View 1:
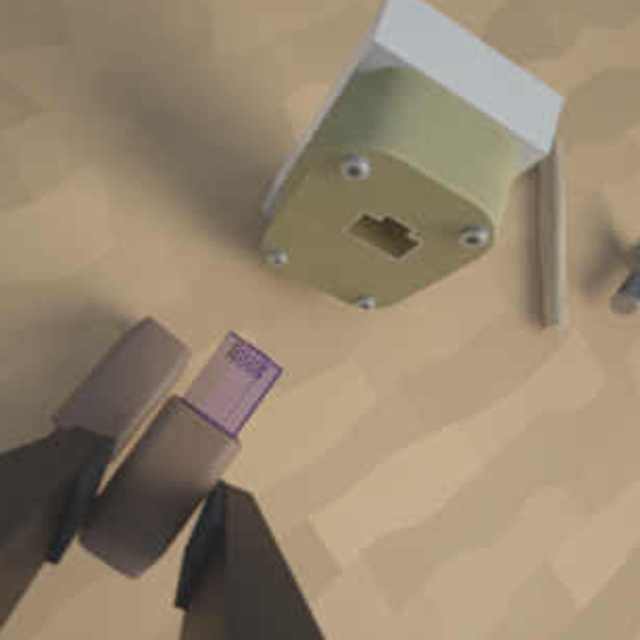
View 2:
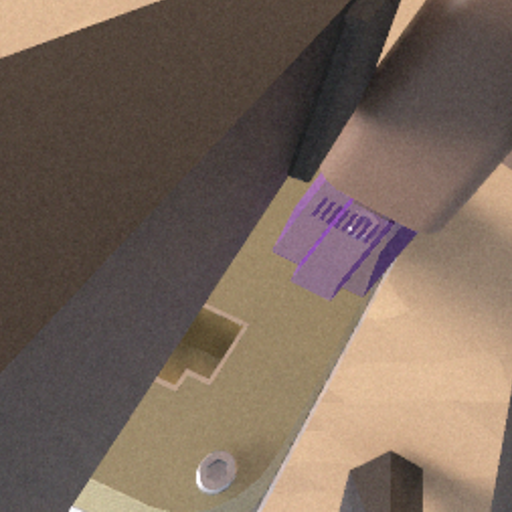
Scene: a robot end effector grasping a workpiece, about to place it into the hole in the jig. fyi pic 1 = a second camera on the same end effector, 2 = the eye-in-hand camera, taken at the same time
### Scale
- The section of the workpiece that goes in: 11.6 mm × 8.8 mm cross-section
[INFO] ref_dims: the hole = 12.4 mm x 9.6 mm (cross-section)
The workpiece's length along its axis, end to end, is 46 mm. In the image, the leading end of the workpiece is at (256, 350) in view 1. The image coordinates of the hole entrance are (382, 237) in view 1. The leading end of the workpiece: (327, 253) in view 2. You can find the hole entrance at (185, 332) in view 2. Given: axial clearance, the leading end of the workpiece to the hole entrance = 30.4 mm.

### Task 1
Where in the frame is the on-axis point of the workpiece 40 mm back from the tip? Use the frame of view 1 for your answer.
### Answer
(128, 529)
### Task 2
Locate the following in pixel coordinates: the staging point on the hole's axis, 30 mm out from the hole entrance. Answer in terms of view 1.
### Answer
(334, 377)
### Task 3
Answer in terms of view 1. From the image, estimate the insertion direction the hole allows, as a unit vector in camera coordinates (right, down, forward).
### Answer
[0.35, -0.92, 0.20]
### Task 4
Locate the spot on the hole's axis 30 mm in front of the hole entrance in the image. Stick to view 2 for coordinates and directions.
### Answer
(193, 227)
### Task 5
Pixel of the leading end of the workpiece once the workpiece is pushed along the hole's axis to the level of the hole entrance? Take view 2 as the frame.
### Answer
(297, 352)
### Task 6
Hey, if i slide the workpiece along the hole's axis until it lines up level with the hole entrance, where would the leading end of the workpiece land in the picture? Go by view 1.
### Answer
(308, 210)
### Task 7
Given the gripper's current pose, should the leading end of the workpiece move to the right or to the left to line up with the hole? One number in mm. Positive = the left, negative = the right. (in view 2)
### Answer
+15
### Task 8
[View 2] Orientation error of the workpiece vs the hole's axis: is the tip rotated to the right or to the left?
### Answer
left
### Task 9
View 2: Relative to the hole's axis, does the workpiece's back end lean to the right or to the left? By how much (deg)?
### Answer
right, 17.4°
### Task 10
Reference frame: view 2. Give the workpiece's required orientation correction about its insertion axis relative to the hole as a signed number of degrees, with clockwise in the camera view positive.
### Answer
6.4°
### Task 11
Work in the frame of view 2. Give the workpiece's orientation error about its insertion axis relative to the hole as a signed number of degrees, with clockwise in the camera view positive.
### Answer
-6.4°
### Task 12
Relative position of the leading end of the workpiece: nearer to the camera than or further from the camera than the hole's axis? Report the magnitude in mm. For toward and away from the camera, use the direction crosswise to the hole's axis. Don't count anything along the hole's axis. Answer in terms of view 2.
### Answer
nearer, 3 mm
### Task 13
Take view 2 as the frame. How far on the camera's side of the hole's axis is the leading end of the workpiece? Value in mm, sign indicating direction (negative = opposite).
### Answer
+3
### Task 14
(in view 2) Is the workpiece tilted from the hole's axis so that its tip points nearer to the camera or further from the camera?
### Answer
nearer
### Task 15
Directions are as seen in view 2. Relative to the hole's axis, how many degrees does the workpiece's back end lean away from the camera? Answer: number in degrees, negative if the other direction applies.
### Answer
+10.1
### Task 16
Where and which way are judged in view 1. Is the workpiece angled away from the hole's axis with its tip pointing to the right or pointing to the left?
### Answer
right
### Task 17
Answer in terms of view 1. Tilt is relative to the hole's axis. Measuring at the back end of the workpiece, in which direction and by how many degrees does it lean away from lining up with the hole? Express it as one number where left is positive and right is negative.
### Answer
+16.2°
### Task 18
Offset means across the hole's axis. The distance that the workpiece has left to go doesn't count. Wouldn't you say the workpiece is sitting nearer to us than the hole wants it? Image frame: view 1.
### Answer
Yes
